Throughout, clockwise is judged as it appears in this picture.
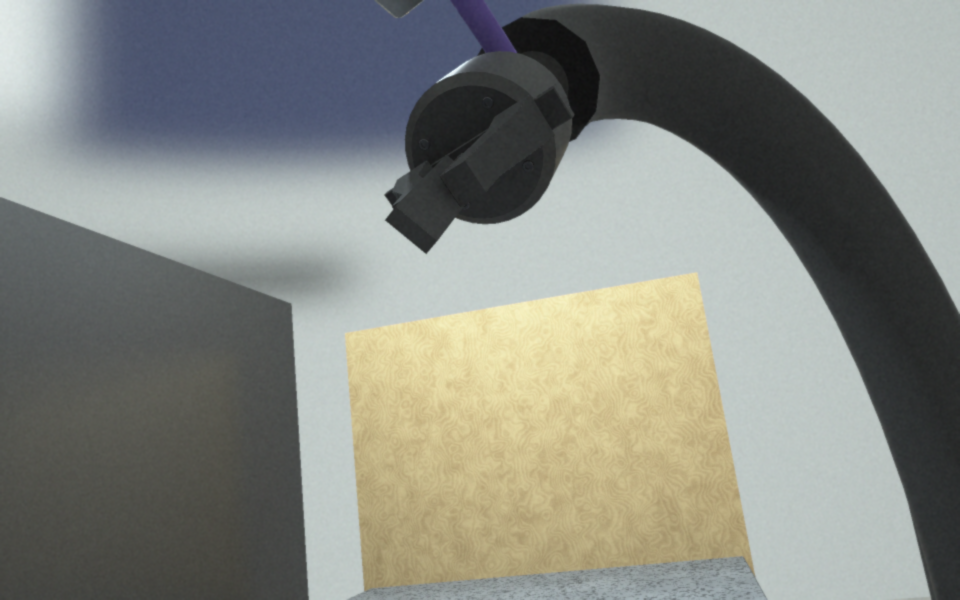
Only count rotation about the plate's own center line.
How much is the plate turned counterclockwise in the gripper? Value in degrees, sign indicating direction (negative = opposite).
18
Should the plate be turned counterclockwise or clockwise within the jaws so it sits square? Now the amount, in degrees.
clockwise, 18 degrees
